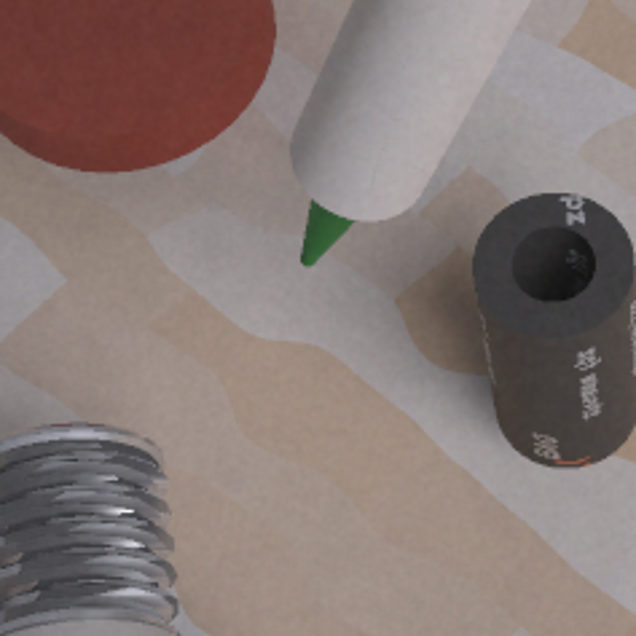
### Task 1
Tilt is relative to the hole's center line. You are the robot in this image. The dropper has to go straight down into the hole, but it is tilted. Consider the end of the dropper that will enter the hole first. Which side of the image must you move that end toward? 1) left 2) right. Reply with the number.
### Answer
2
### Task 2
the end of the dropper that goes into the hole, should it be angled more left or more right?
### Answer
right
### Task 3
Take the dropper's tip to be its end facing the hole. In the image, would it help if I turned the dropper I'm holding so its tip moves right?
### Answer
Yes
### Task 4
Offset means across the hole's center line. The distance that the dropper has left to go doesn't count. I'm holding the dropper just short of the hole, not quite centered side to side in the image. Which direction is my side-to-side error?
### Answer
Leftward.
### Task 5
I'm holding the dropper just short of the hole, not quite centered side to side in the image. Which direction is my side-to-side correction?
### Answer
Rightward.
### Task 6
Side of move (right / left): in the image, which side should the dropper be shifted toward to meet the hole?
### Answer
Right
